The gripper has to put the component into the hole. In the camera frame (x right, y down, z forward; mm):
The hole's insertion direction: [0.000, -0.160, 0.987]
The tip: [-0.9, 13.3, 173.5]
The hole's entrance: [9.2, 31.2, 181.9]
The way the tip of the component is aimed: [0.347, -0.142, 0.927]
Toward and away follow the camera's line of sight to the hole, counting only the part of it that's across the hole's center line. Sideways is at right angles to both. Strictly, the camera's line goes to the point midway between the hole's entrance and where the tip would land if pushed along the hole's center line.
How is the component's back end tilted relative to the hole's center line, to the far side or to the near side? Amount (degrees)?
2.2° to the near side
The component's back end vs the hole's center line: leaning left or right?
Left
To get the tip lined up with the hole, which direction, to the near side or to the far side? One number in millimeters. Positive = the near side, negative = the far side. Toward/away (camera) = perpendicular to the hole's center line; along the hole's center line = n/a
-19.8
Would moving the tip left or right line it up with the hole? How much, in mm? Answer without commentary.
8.4 mm right
